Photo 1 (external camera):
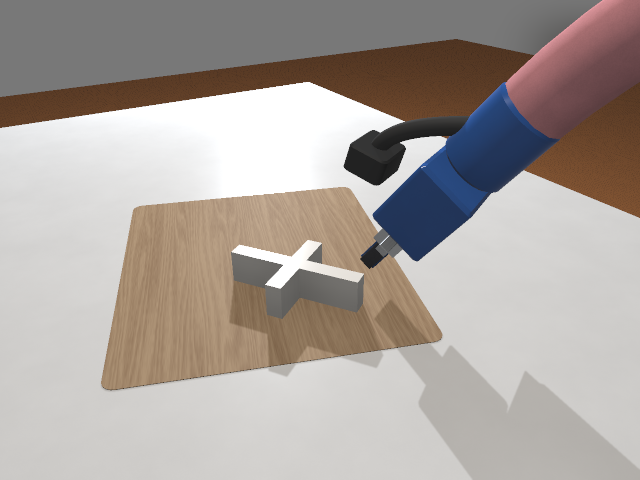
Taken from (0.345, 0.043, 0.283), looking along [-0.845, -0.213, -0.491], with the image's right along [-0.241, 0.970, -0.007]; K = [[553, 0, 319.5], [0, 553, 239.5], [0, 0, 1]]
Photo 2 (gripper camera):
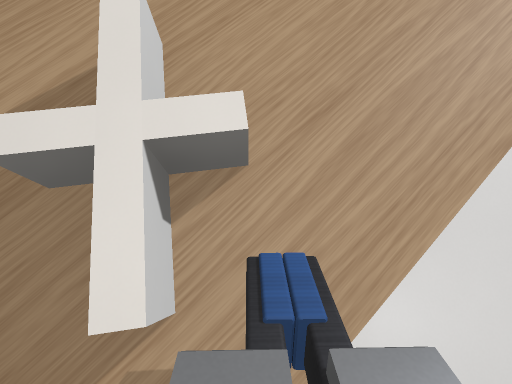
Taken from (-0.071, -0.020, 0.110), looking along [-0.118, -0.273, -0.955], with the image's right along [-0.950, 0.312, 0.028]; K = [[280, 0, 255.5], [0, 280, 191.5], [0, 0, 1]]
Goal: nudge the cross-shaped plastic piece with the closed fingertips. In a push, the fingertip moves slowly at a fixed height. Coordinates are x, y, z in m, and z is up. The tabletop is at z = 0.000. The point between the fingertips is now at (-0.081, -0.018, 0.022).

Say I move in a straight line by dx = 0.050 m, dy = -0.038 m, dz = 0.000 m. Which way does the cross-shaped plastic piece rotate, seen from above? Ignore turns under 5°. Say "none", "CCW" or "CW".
CW

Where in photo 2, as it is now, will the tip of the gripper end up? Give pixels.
(94, 207)

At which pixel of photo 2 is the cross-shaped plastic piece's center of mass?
(136, 144)

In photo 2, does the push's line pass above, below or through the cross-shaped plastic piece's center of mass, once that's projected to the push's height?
Below it

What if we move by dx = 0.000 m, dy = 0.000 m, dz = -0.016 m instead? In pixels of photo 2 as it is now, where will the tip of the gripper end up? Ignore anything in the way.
(275, 275)
